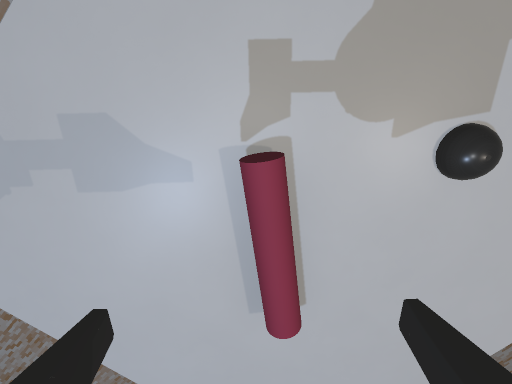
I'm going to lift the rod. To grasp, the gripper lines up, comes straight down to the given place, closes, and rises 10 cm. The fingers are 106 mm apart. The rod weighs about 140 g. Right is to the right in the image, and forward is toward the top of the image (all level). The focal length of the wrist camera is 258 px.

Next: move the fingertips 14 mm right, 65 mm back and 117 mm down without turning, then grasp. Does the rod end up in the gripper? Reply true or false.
true

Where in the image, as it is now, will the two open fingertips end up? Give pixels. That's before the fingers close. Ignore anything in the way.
(209, 270) and (329, 266)

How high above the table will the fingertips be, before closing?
19 mm
